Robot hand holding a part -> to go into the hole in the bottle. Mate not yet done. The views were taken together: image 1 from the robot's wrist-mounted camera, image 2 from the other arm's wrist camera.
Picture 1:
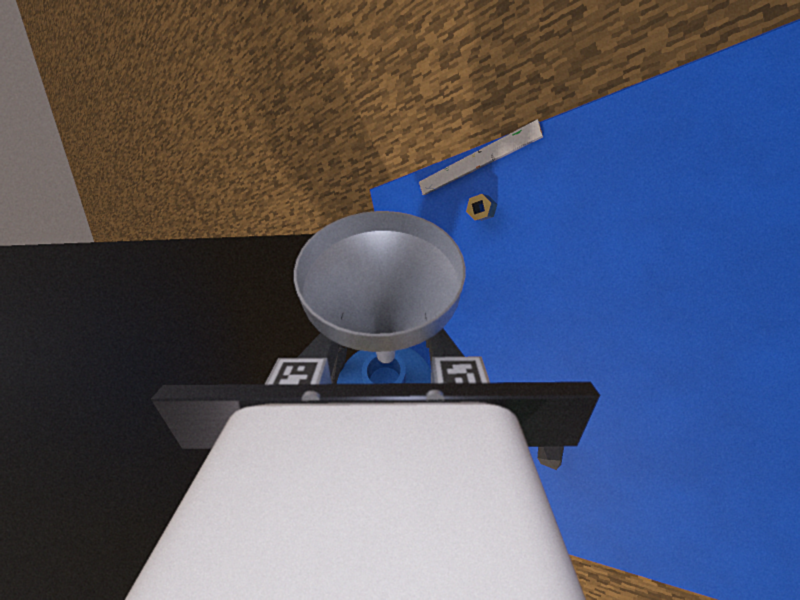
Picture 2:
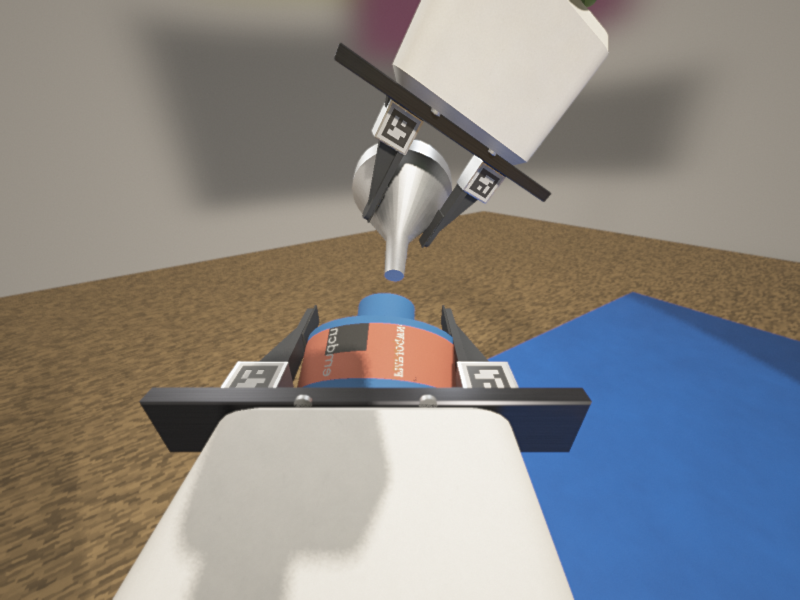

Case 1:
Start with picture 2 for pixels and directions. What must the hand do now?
It's lined up and straight, so guide it straight in.
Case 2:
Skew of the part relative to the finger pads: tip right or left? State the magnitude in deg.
Left, 1.8°
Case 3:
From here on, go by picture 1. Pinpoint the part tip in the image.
(386, 354)
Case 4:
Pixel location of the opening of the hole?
(383, 369)
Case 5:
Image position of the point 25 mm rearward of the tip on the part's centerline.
(384, 330)
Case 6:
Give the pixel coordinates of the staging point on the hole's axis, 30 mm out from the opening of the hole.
(380, 344)
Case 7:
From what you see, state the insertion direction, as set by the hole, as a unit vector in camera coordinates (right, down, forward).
[0.01, 0.63, 0.78]
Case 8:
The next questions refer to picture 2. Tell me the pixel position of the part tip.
(394, 275)
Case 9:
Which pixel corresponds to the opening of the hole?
(386, 308)
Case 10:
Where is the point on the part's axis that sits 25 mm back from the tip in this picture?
(397, 239)
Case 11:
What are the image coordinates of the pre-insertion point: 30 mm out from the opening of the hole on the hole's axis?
(390, 260)
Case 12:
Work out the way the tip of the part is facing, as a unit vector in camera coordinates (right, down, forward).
[-0.07, 0.84, -0.53]
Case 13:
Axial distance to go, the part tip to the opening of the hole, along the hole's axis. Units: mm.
20.3 mm
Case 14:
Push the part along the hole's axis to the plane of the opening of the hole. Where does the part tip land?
(392, 309)
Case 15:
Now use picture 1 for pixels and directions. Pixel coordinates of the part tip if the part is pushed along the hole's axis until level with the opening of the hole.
(387, 371)
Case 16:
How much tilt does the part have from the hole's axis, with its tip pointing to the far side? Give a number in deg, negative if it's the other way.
1.4
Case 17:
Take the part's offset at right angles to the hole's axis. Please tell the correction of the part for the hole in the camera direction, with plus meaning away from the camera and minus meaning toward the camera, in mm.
+1.1 mm
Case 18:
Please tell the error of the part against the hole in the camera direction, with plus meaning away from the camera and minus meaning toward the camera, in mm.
-1.1 mm
